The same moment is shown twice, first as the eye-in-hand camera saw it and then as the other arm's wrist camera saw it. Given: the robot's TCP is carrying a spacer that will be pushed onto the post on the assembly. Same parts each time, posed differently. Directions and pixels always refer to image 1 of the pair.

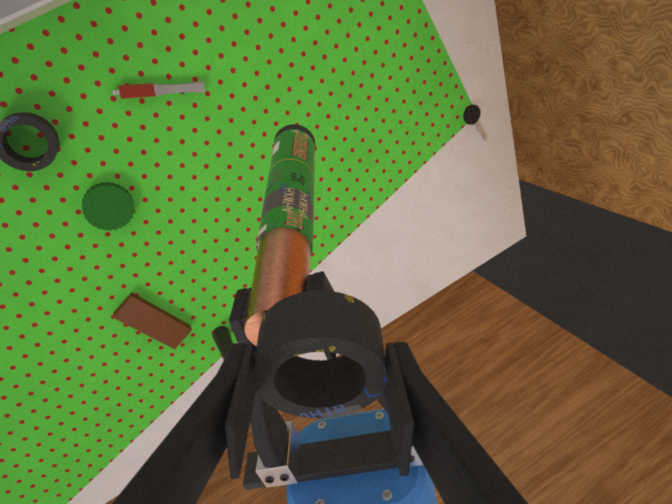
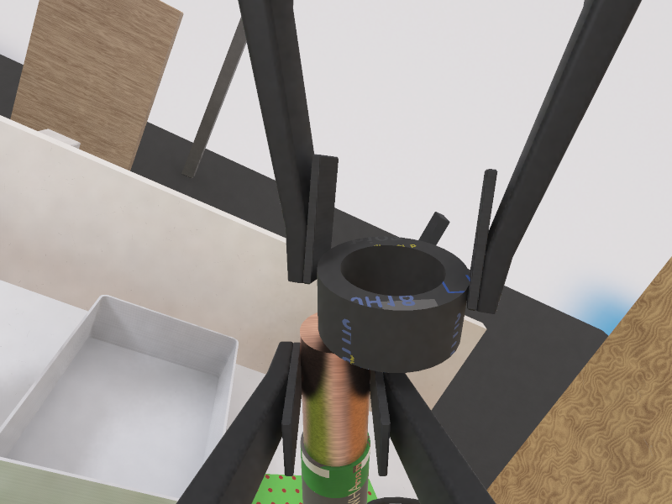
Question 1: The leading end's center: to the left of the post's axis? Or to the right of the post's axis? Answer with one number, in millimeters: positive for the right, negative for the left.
15.8
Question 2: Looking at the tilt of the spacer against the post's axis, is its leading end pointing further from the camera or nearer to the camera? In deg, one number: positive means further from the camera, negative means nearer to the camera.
0
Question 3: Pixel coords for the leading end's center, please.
(320, 333)
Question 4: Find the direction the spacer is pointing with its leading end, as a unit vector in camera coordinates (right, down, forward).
[-0.03, -0.63, 0.78]

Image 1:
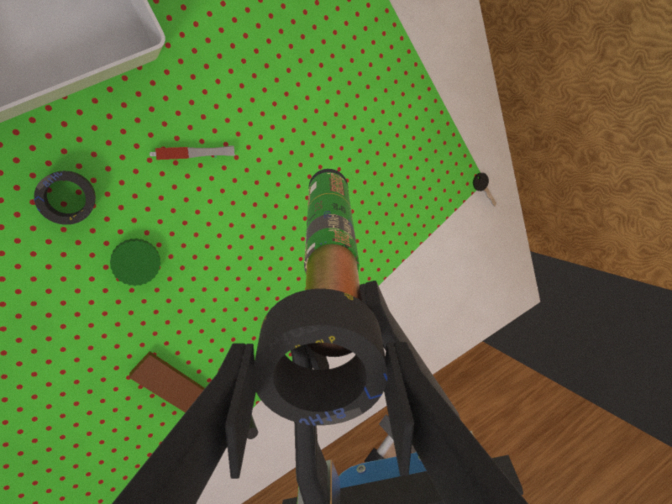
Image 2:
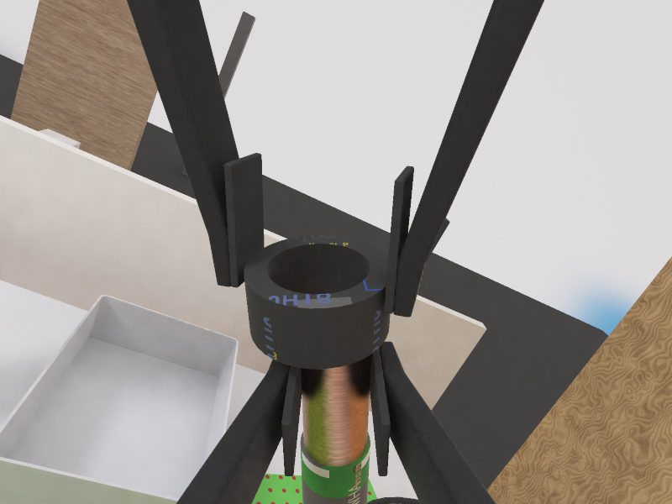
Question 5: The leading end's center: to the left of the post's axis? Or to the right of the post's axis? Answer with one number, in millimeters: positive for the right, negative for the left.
-5.2
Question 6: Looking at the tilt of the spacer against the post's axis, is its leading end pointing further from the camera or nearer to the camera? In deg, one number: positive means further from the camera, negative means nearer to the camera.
-1
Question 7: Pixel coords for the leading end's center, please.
(320, 338)
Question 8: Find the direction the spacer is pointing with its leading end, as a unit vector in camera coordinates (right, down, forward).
[-0.02, -0.48, 0.87]

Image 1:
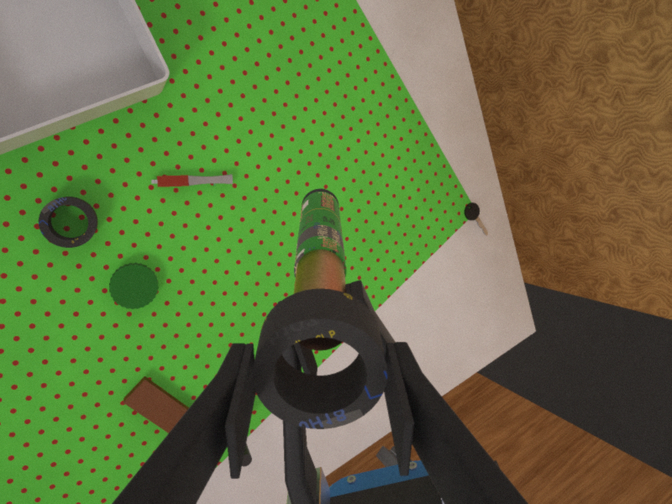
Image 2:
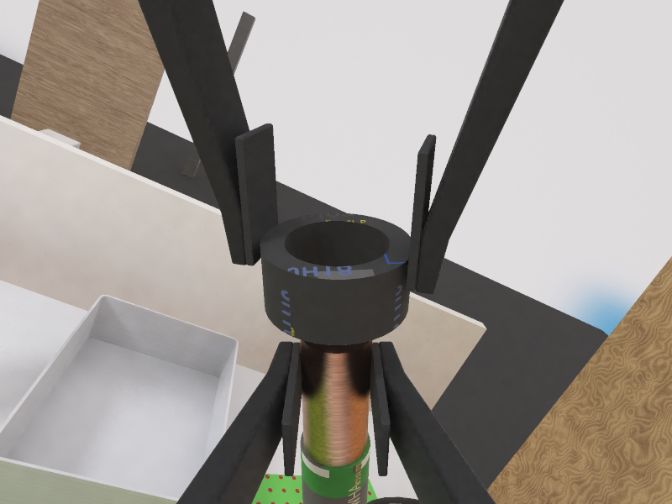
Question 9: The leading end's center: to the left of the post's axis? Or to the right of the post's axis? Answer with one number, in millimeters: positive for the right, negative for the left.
0.0
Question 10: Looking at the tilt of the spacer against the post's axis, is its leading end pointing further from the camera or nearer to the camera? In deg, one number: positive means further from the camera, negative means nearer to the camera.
0
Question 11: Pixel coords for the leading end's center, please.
(320, 341)
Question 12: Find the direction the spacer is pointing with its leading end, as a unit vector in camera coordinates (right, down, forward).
[-0.03, -0.39, 0.92]

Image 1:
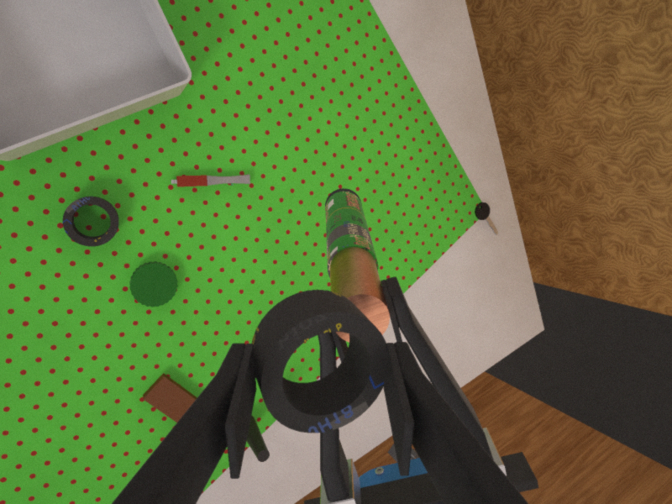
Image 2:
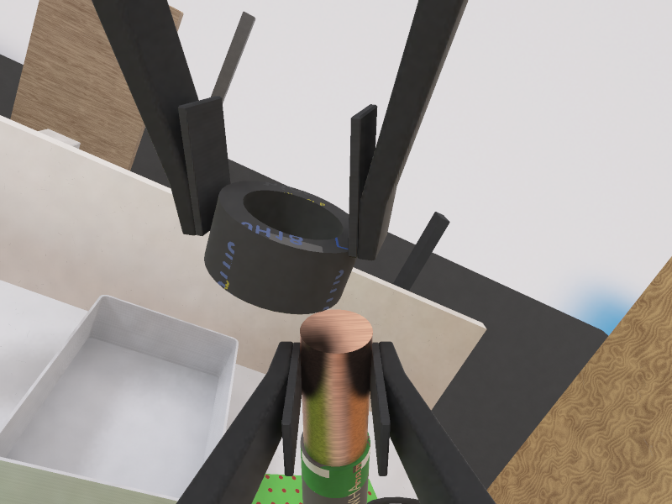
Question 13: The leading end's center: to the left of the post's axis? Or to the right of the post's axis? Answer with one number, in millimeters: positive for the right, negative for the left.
-19.7
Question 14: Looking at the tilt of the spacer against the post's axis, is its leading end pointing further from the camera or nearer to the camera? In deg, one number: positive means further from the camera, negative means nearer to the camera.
5
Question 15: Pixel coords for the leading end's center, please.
(310, 345)
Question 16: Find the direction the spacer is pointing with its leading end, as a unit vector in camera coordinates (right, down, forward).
[-0.33, -0.28, 0.90]
